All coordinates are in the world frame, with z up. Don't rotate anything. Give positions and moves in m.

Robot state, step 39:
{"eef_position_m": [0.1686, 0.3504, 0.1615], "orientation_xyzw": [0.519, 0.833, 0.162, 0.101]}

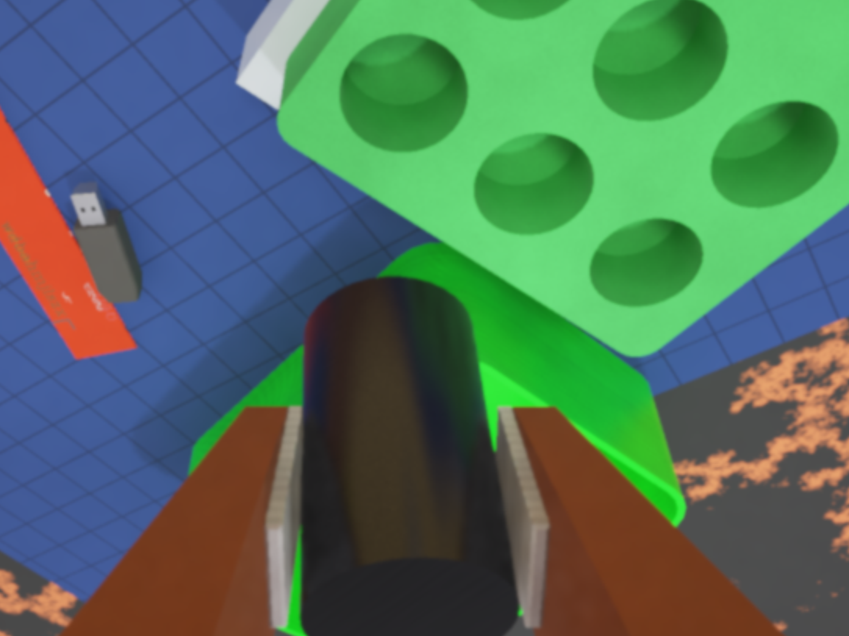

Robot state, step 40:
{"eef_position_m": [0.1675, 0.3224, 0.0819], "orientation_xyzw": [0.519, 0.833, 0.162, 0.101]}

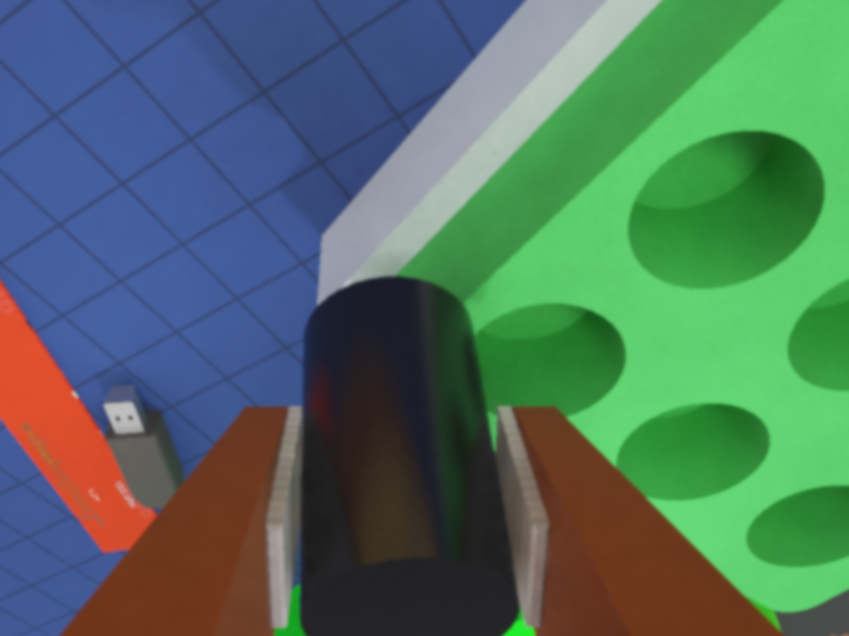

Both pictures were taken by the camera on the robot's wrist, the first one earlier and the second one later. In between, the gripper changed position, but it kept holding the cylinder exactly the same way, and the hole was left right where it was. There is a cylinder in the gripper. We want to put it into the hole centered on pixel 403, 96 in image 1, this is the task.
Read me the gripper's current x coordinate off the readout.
0.1675
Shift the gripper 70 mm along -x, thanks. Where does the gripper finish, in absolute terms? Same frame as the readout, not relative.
[0.0975, 0.3224, 0.0819]
